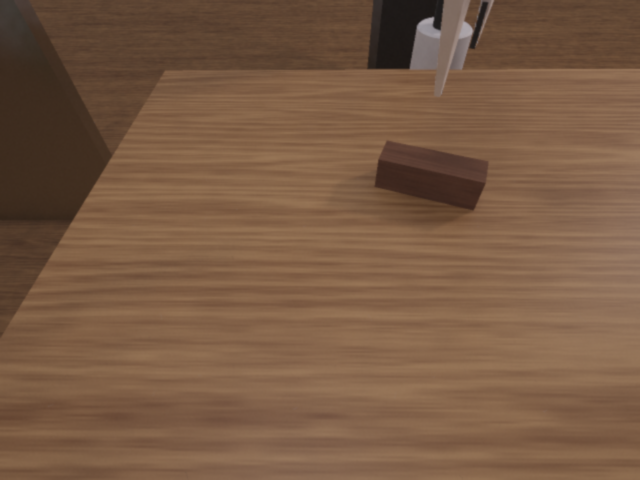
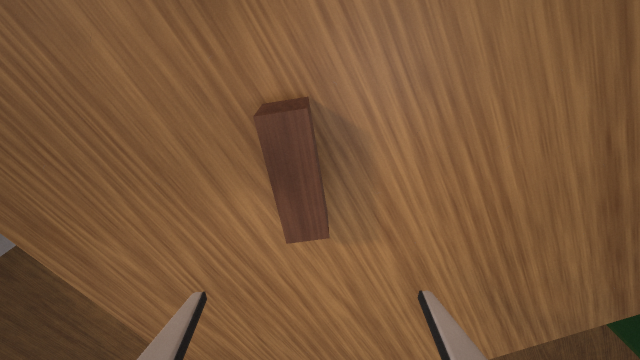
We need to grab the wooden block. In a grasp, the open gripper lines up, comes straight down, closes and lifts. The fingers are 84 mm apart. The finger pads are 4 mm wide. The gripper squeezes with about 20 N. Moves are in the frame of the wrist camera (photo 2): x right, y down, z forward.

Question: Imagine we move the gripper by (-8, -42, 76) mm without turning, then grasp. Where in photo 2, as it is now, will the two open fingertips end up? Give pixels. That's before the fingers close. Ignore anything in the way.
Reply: (240, 185) and (366, 185)

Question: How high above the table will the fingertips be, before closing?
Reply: 41 mm

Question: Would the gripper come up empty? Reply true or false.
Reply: true

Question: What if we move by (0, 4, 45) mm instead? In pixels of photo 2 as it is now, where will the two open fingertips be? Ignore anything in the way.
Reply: (238, 269) and (390, 268)

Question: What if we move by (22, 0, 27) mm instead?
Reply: (273, 272) and (442, 271)

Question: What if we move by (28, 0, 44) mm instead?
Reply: (289, 262) and (440, 262)
